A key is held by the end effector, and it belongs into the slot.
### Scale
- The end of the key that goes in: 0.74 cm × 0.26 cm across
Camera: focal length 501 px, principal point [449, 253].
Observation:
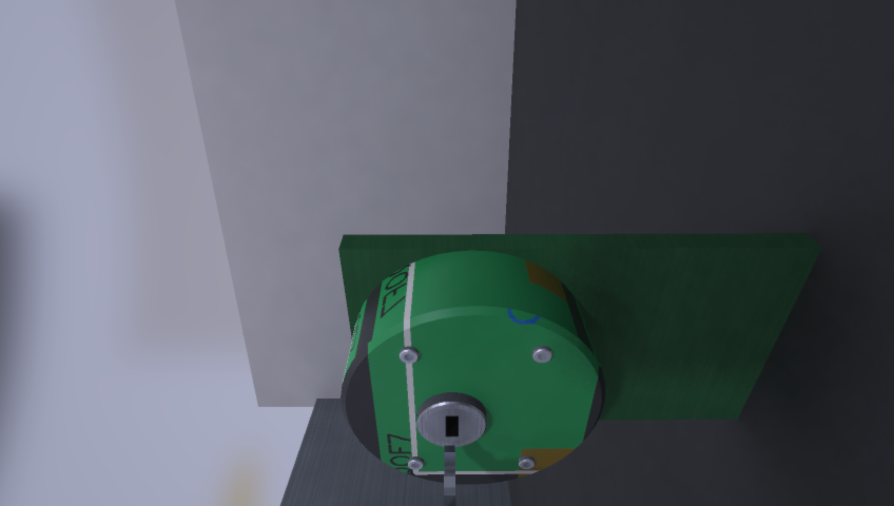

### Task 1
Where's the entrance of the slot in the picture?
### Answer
[451, 426]
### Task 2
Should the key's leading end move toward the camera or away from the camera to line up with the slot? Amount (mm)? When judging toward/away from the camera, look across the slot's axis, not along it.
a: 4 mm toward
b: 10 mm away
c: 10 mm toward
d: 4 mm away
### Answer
a
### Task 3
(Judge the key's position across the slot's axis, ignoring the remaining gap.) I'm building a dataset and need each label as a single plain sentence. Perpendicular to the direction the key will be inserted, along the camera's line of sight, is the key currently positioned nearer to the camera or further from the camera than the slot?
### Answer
It is positioned further from the camera.
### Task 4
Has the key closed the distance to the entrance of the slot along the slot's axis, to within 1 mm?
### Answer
No
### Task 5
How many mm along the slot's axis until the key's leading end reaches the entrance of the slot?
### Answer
3 mm
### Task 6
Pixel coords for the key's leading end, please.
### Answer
[449, 448]
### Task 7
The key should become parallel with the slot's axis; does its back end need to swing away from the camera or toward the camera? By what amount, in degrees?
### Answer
4 degrees away
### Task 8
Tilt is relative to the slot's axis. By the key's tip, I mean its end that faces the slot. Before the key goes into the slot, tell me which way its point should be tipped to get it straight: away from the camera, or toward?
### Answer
Toward
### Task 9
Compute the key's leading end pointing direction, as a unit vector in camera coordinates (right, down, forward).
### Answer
[0.00, -0.50, 0.87]
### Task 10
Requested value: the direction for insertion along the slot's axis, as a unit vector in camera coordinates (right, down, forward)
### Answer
[-0.01, -0.56, 0.83]
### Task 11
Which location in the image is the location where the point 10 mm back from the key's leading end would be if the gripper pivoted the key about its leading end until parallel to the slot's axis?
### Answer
[450, 487]
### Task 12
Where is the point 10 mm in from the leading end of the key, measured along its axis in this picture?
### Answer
[449, 485]
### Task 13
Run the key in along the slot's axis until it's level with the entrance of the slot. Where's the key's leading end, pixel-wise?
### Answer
[449, 437]
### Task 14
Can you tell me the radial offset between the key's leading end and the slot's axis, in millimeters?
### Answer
4
